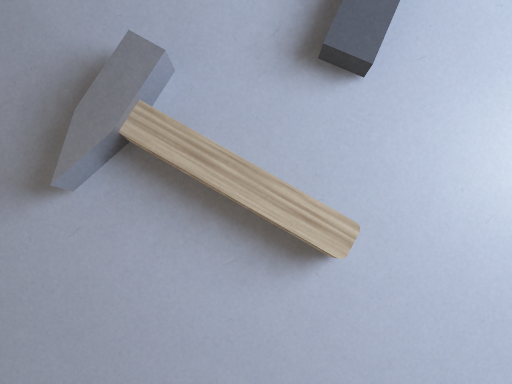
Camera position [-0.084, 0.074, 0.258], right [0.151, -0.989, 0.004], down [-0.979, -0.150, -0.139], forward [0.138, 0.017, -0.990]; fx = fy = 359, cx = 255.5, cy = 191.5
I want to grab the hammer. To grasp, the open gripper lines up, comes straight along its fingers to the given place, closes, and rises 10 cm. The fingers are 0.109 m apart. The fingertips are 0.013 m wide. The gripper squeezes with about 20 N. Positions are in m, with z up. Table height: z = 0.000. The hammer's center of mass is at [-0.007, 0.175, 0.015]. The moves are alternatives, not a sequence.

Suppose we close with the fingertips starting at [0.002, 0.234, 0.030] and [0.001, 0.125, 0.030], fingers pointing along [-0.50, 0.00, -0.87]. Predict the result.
It slips out of the fingers as they lift.

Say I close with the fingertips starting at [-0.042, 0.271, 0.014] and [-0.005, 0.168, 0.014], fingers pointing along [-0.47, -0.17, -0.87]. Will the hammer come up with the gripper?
No.
